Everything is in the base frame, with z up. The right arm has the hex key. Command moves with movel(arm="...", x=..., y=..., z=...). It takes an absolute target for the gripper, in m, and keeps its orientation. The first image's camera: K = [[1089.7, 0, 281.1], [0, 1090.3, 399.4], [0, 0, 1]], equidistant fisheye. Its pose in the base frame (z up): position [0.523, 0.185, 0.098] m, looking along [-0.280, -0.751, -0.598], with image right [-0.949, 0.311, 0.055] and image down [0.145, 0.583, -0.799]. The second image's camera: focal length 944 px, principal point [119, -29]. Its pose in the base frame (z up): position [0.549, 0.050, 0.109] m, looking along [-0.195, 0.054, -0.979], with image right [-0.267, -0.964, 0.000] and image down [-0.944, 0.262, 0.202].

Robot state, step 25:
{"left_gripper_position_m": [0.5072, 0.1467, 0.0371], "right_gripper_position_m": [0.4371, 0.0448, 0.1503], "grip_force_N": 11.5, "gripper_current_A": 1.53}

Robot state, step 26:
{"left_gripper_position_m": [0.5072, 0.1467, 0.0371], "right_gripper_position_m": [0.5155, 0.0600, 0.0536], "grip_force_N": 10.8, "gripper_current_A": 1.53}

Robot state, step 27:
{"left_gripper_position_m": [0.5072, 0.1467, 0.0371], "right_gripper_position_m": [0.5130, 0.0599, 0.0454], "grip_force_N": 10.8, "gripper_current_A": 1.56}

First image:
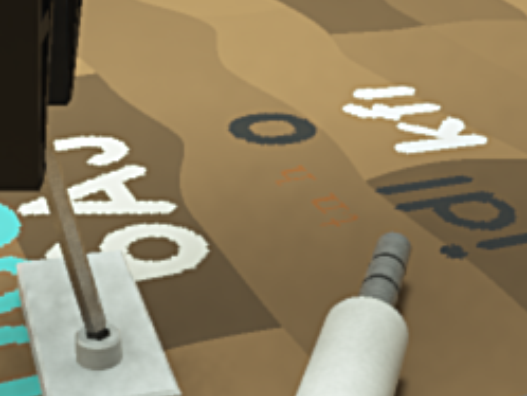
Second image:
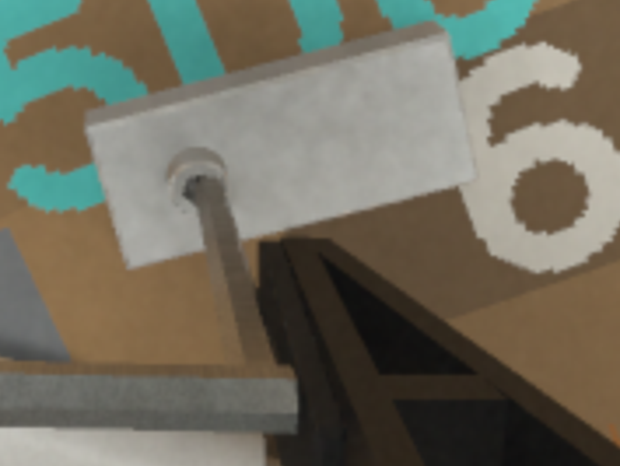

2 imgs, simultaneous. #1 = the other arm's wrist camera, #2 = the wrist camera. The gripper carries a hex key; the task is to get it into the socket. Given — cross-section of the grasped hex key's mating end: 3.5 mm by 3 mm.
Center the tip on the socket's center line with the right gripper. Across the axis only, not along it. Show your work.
Now at [0.5130, 0.0599, 0.0454]
Move by [0.0000, 0.0011, 0.0000]
x: 0.5130 + 0.0000 = 0.5130
y: 0.0599 + 0.0011 = 0.0610
z: 0.0454 + 0.0000 = 0.0454
So: movel(arm="right", x=0.5130, y=0.0610, z=0.0454)
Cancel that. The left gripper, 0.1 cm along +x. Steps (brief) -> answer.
Now at [0.5072, 0.1467, 0.0371]
Move by [0.0010, 0.0000, 0.0000]
x: 0.5072 + 0.0010 = 0.5082
y: 0.1467 + 0.0000 = 0.1467
z: 0.0371 + 0.0000 = 0.0371
So: movel(arm="left", x=0.5082, y=0.1467, z=0.0371)
